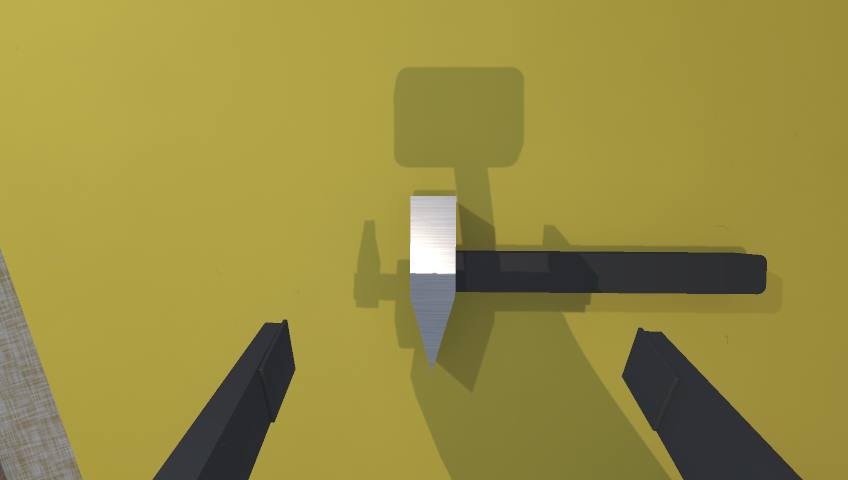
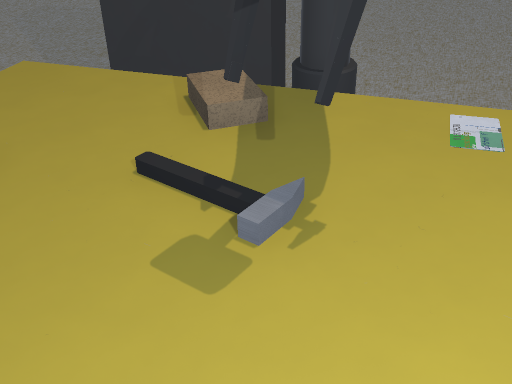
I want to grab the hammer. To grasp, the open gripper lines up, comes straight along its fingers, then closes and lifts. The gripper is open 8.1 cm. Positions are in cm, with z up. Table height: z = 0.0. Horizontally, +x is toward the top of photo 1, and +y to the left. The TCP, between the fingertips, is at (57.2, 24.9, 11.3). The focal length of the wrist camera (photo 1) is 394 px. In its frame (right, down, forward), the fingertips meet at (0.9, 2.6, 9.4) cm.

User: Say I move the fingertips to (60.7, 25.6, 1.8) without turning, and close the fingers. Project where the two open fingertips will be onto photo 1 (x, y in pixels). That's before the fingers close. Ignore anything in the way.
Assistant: (342, 212) and (512, 216)

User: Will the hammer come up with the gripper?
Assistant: Yes.
